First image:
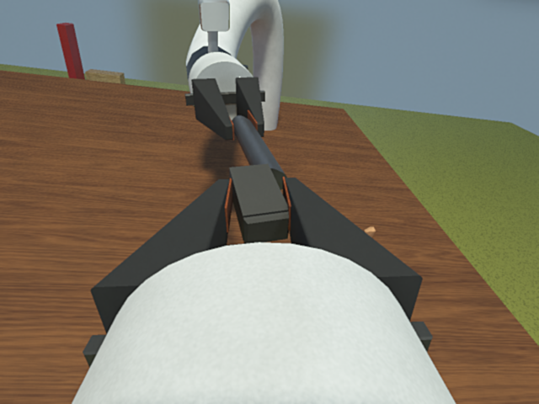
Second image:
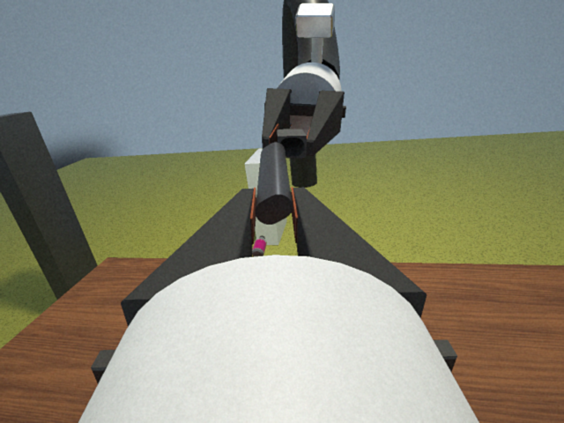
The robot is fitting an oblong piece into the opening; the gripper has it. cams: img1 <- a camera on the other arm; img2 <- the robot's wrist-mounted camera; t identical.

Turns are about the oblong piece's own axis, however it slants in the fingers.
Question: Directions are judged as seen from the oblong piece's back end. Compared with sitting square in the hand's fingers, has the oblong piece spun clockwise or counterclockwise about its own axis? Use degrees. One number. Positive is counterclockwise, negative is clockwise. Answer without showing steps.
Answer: 30.7

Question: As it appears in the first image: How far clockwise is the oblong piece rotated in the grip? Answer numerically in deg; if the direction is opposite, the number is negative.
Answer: 30.7

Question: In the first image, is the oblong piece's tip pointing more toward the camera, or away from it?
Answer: toward

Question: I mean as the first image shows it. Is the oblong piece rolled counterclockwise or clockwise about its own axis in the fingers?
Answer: clockwise

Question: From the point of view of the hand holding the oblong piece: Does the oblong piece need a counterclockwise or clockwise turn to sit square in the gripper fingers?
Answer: clockwise
